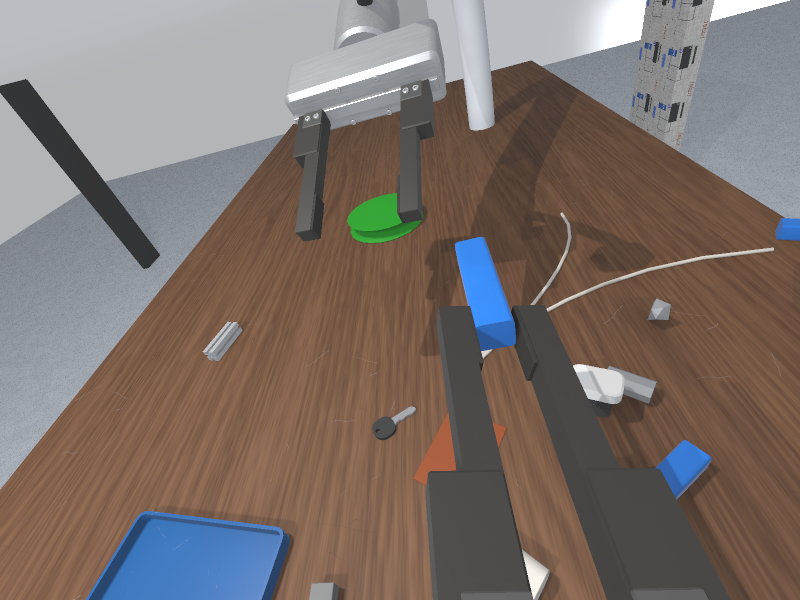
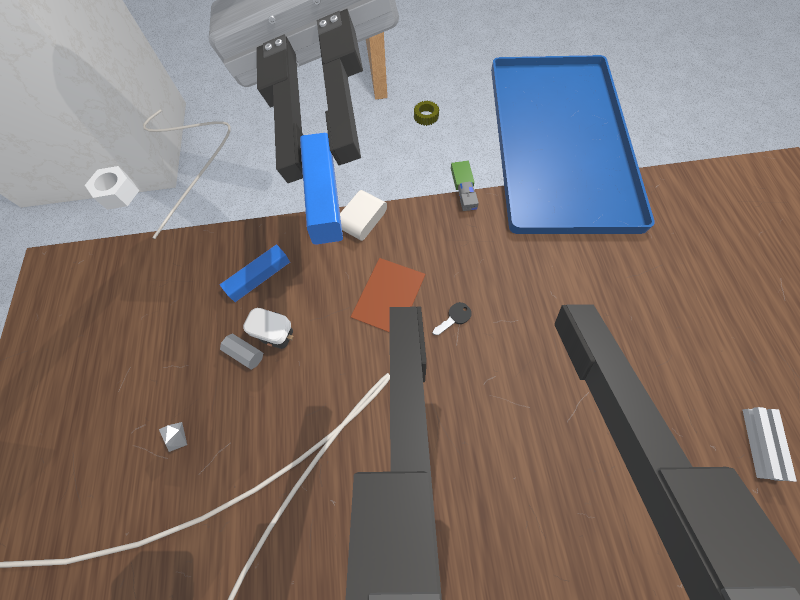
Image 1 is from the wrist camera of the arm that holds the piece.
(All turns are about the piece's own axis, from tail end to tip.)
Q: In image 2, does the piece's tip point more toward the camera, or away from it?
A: Toward
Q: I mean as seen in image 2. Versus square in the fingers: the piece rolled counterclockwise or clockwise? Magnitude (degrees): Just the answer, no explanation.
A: 15 degrees clockwise
